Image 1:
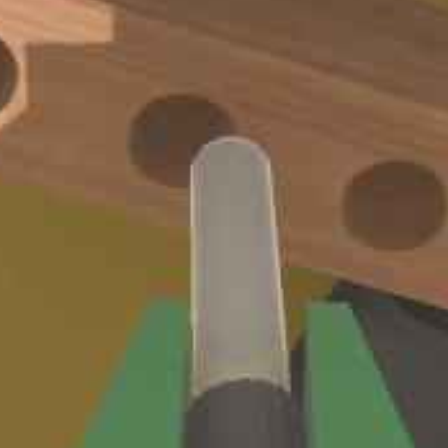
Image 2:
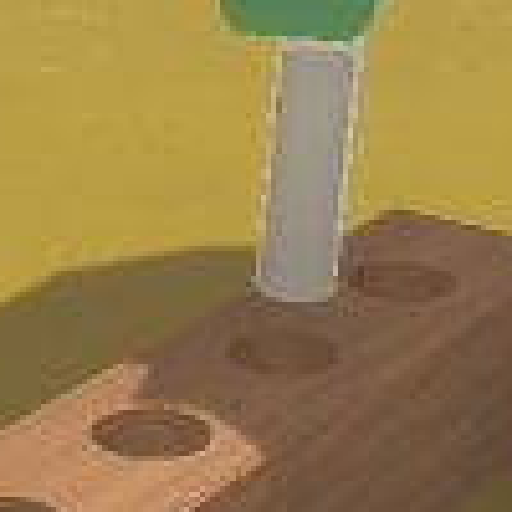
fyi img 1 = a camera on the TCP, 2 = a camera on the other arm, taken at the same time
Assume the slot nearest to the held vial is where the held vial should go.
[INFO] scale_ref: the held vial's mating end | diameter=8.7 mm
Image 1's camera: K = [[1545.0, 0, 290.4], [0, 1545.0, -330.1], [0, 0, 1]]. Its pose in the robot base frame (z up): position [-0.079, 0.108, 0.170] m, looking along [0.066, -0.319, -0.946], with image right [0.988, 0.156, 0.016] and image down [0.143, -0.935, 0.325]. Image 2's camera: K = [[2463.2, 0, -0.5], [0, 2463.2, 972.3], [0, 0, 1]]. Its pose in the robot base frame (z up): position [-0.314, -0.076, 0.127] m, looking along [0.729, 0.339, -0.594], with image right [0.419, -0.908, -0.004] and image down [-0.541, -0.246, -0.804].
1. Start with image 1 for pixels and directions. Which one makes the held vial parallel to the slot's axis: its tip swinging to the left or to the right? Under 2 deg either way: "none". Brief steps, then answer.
Tip at [230, 166]
30 mm back along its center line: [241, 381]
If it were straight, that would be at [223, 375]
The difference has a component of 18.4 px to the right
At about 11.07 px/mm, that's 18.4 / 11.07 = 1.7 mm
Its back end leans asin(1.7 / 30) = 3° that way, so its tip points to the left
Answer: right
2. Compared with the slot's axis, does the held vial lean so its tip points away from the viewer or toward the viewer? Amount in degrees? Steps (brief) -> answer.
Tip at [230, 166]
30 mm back along its center line: [241, 381]
If it were straight, that would be at [223, 375]
The difference has a component of 5.7 px away from the viewer
At about 8.83 px/mm, that's 5.7 / 8.83 = 0.6 mm
Its back end leans asin(0.6 / 30) = 1° that way, so its tip points toward the viewer
Answer: toward, 1 deg
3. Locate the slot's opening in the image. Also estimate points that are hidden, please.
[182, 141]
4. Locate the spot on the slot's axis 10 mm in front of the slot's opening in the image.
[177, 199]
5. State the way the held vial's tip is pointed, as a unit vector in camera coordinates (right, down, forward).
[-0.07, -0.35, 0.93]
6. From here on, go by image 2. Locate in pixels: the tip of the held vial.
[294, 290]
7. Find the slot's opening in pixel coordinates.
[283, 352]
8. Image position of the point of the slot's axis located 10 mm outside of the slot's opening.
[290, 261]
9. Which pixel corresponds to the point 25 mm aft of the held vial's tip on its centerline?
[319, 49]
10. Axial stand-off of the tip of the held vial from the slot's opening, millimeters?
4.8 mm
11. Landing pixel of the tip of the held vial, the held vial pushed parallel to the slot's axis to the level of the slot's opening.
[291, 333]
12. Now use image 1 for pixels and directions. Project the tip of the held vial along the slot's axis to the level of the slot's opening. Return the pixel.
[231, 139]
